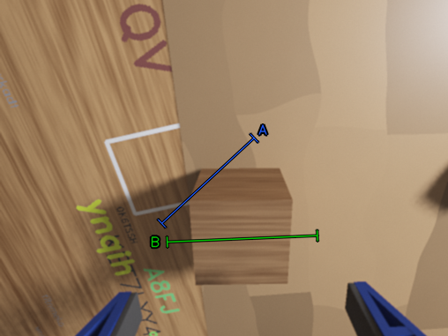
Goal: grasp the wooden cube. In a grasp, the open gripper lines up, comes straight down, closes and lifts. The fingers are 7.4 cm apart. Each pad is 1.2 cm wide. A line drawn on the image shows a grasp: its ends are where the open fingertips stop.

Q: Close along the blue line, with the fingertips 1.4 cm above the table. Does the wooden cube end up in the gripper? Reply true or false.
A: false
